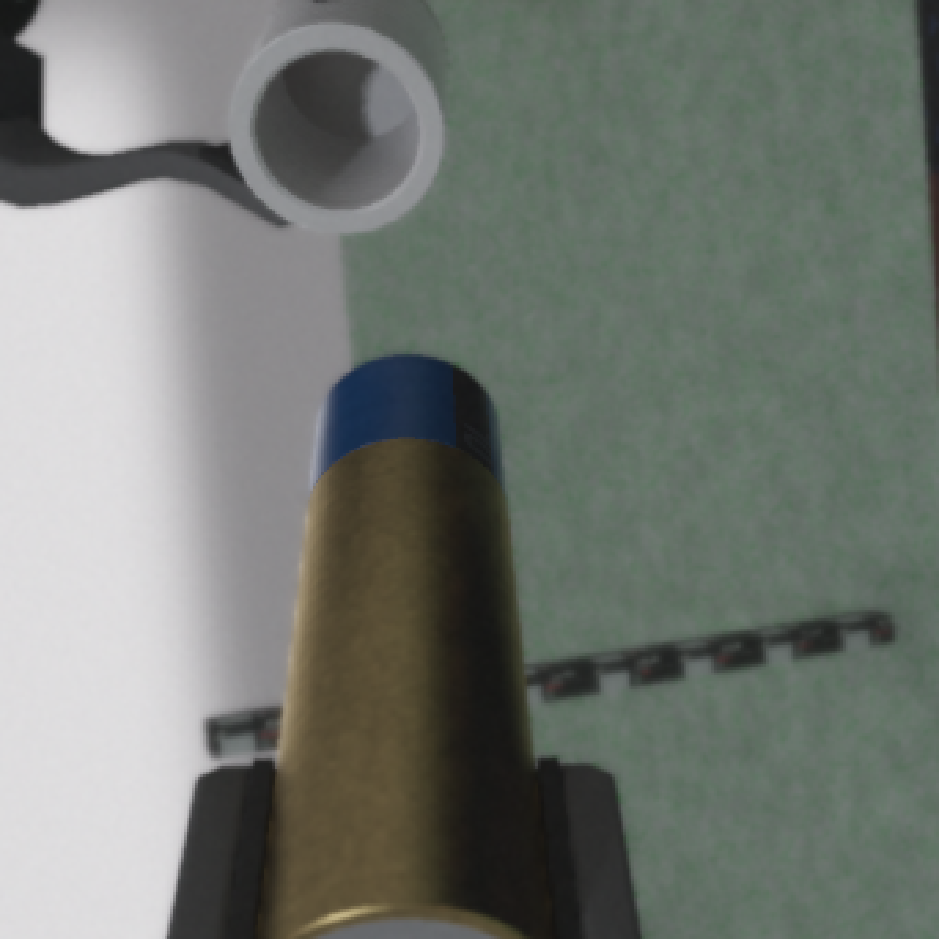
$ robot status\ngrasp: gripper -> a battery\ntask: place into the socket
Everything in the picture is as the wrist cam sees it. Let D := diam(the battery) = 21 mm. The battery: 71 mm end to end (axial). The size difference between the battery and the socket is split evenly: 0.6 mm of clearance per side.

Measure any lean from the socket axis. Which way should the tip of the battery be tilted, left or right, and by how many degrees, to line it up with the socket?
Right, 1.9 degrees
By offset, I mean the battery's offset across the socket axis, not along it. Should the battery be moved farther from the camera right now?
No
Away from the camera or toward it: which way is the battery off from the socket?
away
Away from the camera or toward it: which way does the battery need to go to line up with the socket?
toward
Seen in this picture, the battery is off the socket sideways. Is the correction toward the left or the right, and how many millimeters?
Toward the left, 14 mm
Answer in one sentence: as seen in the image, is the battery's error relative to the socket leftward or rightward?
Its error is rightward.
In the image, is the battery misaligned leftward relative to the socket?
No
